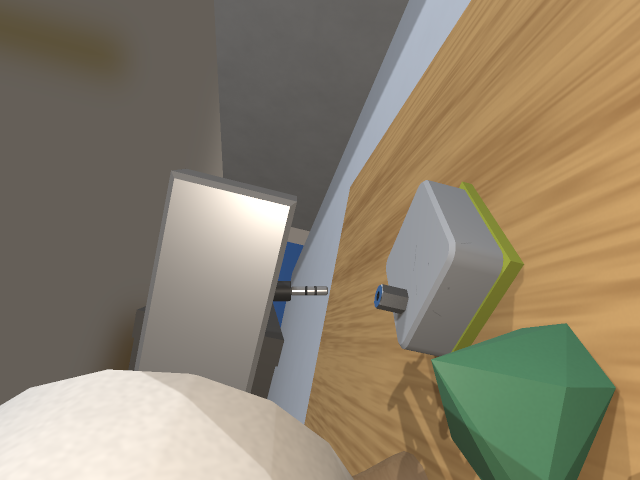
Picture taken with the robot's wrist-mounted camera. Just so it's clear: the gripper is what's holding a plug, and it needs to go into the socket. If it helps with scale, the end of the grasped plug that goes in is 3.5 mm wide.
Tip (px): [327, 290]
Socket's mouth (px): [378, 296]
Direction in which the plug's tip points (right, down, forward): [1.00, 0.00, 0.06]
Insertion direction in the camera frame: [0.97, 0.23, 0.11]
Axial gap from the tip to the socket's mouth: 1.96 cm
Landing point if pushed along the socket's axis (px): [377, 301]

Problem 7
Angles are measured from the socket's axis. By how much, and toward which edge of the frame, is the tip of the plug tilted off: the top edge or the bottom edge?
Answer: 12.9° toward the top edge

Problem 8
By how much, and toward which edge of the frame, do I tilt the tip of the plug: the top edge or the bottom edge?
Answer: 12.9° toward the bottom edge

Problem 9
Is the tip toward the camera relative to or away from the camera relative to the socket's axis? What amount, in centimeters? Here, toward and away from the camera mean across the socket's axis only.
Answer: Toward, 0.02 cm

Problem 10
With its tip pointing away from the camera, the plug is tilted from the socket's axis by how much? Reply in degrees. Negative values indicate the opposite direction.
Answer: -3.8
